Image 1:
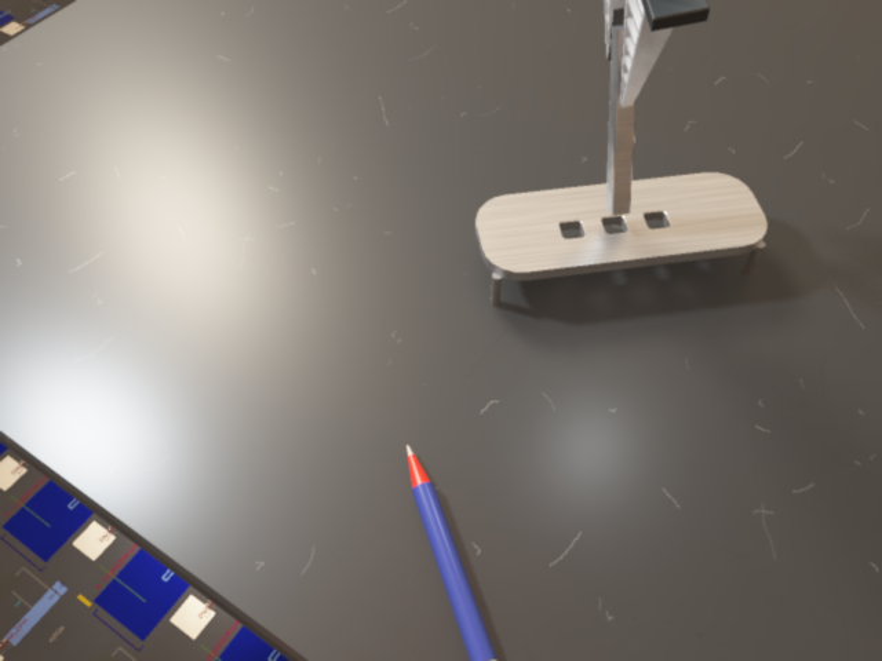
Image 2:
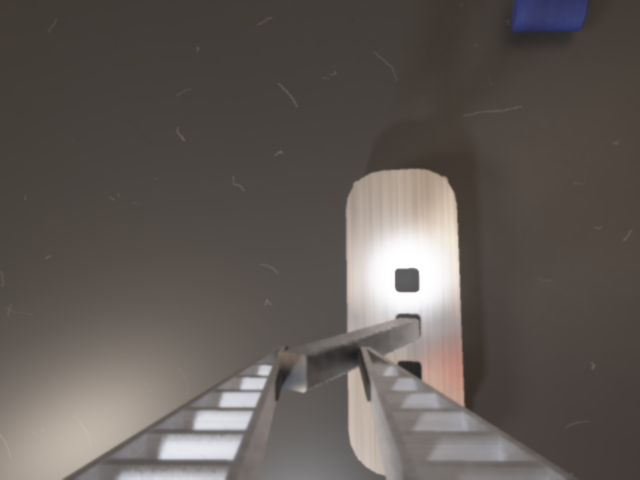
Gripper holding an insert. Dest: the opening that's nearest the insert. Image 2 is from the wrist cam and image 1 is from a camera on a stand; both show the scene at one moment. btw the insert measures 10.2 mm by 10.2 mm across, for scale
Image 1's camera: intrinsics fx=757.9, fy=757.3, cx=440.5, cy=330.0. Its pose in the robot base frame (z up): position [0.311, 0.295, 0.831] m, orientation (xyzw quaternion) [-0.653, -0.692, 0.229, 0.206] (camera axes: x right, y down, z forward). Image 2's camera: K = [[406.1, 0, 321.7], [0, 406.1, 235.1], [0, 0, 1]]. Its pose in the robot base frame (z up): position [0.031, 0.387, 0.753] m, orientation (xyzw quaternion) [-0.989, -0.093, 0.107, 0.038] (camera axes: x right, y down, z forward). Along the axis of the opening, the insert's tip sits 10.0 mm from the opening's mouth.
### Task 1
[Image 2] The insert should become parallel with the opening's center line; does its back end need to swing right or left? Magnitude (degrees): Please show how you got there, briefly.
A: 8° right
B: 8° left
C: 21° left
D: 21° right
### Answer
Tip at [408, 329]
50 mm back along its center line: [356, 348]
If it were straight, that would be at [408, 348]
The difference has a component of 53.3 px left
At about 2.91 px/mm, that's 53.3 / 2.91 = 18.3 mm
Its back end leans asin(18.3 / 50) = 21° that way, so its tip points right
Final answer: D

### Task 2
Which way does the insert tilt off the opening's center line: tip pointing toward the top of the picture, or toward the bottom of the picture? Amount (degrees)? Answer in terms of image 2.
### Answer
up, 1°
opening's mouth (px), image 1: [614, 224]
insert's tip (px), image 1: [618, 210]
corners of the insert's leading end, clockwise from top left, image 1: [605, 207], [624, 205], [631, 213], [611, 215]
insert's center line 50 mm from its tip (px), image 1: [622, 111]
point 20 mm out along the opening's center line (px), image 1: [621, 195]
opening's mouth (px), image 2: [408, 326]
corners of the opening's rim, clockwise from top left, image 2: [395, 314], [420, 314], [421, 339], [396, 338]
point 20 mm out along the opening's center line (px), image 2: [408, 332]
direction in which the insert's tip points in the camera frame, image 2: [0.55, 0.06, 0.83]
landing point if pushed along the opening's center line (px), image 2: [408, 326]
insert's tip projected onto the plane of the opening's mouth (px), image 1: [614, 224]
